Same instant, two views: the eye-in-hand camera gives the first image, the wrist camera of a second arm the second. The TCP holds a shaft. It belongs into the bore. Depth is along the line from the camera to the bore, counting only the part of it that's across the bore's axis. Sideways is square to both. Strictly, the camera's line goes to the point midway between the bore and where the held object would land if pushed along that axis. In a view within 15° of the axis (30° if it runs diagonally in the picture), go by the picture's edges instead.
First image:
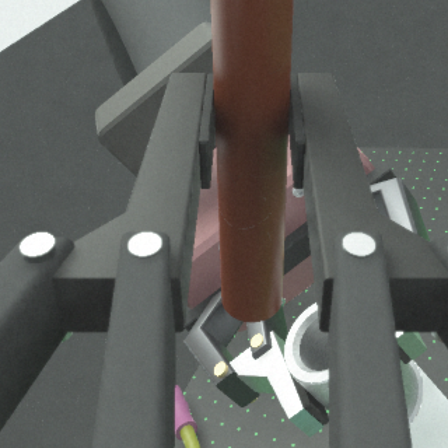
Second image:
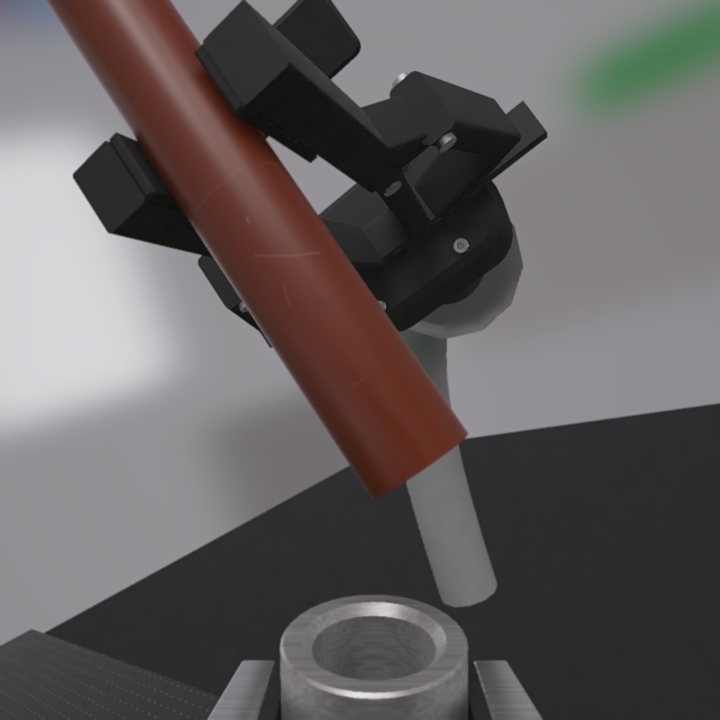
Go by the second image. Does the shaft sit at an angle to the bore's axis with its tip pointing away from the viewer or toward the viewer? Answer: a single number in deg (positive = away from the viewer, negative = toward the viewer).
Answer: -9
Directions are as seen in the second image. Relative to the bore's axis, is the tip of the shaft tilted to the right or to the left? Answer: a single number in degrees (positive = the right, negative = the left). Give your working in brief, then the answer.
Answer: Tip at [419, 465]
50 mm back along its center line: [230, 183]
If it were straight, that would be at [418, 98]
The difference has a component of 194.5 px to the left
At about 7.0 px/mm, that's 194.5 / 7.0 = 27.8 mm
Its rear end leans asin(27.8 / 50) = 34° that way, so its tip points to the right
Final answer: 34
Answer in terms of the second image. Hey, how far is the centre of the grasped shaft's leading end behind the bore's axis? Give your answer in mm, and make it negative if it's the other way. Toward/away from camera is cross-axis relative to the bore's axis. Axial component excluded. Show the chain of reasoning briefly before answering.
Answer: The second image: tip at [419, 465], bore at [373, 636]
The first image: tip at [252, 297], bore at [323, 337]
Let g be the gap along the axis, d the offset away from the second image's camera, and s the offset to the right in the second image
s ≈ 6.7 mm
In the second image it looks 21.7 mm out along the axis: 0.87 g + 0.48 d - 0.02 s = 21.7
In the first image it looks 20.3 mm out along the axis: 0.71 g - 0.68 d + 0.2 s = 20.3
Solving: g = 25.7 mm, d = -1.1 mm
Final answer: -1.1
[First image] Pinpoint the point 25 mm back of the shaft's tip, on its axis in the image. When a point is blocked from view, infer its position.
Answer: [252, 227]
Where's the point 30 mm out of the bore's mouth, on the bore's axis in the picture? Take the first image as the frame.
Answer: [263, 276]
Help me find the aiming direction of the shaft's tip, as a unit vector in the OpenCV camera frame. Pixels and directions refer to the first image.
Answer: [0.00, 0.85, 0.52]
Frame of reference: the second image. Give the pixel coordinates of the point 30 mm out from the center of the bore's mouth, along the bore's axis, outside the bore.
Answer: [371, 432]
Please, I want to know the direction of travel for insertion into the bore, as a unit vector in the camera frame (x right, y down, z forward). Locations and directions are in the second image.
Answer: [0.01, 1.00, 0.07]
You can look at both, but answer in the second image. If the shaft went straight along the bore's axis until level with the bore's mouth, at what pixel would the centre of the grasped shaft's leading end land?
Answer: [420, 641]
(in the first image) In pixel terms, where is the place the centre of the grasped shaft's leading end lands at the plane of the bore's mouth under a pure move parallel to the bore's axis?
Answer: [303, 348]
